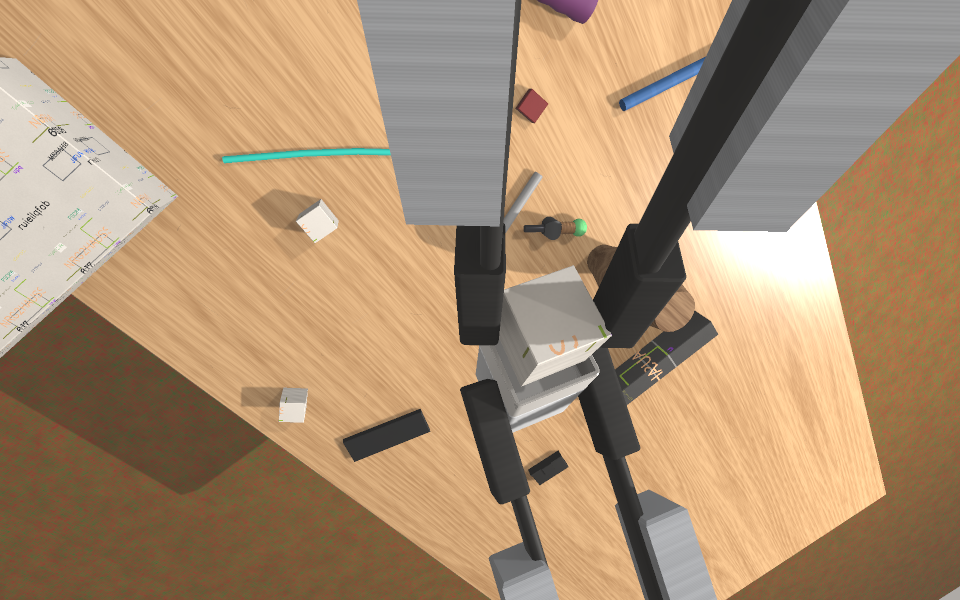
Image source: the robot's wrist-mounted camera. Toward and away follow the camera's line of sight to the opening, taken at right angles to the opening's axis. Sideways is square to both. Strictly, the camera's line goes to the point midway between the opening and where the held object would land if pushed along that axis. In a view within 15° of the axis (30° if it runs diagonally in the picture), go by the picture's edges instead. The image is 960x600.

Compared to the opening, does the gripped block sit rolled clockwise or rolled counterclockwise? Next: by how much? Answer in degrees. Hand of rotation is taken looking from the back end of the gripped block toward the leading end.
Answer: 1° counterclockwise
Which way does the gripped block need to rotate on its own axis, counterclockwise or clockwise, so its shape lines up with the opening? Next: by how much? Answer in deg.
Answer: 1° clockwise
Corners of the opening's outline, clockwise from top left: [485, 325], [558, 299], [596, 370], [519, 401]
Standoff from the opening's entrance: 0.0009 m
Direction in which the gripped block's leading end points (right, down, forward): [-0.10, 0.40, 0.91]
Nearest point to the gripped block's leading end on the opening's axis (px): [540, 346]
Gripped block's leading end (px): [537, 341]
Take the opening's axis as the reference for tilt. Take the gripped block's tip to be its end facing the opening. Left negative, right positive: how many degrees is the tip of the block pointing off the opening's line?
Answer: -3°
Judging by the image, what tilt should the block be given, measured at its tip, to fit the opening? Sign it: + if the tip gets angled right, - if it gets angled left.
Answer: 3°
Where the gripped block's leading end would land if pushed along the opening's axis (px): [537, 342]
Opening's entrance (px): [540, 347]
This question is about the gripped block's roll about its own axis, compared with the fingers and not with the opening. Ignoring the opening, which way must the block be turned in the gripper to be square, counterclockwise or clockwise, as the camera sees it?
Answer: It must be turned clockwise in the gripper.
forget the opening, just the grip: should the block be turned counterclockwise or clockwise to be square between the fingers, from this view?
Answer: clockwise
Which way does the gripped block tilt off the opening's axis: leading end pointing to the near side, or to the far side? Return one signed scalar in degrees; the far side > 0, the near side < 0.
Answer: 1
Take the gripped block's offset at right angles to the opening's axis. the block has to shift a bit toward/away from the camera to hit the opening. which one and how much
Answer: toward, 1.1 mm
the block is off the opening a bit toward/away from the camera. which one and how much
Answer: away, 1.1 mm
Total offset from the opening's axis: 0.0017 m
